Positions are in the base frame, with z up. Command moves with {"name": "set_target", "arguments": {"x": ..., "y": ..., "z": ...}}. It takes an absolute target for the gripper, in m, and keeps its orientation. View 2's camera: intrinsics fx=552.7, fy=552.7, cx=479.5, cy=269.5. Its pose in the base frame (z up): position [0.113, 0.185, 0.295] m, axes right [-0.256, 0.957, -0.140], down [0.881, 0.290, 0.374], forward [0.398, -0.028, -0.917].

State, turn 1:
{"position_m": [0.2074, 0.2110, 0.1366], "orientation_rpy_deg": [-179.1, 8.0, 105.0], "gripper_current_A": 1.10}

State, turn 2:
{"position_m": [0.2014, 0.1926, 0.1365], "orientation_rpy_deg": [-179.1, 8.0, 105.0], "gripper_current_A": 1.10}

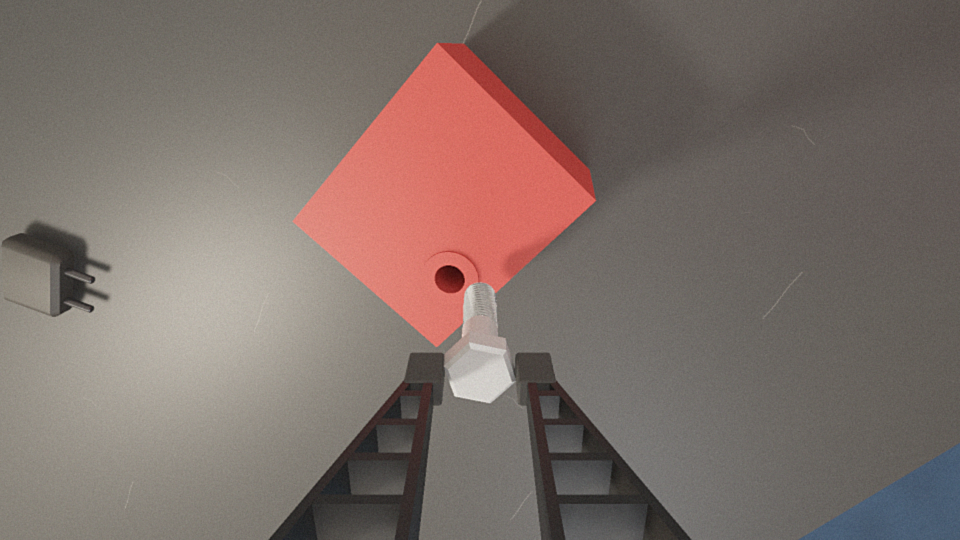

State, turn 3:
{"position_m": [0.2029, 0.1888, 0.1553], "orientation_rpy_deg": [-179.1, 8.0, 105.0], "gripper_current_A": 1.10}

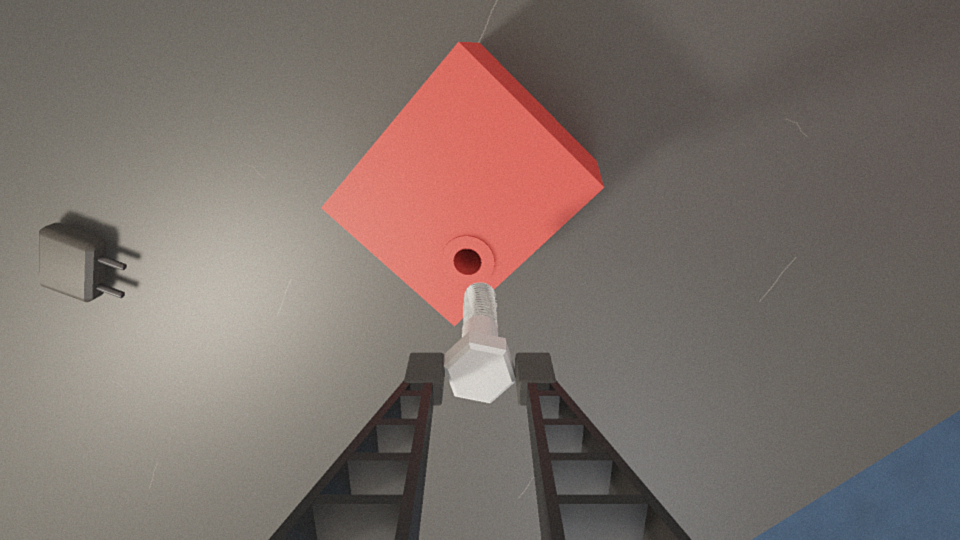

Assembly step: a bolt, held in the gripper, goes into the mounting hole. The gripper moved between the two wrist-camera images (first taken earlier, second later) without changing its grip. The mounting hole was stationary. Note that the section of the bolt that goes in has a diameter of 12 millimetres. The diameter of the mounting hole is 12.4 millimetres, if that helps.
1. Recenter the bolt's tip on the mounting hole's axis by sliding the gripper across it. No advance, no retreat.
{"name": "set_target", "arguments": {"x": 0.2040, "y": 0.1791, "z": 0.1553}}
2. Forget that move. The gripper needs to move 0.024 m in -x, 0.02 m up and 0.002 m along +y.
{"name": "set_target", "arguments": {"x": 0.1789, "y": 0.1908, "z": 0.1753}}
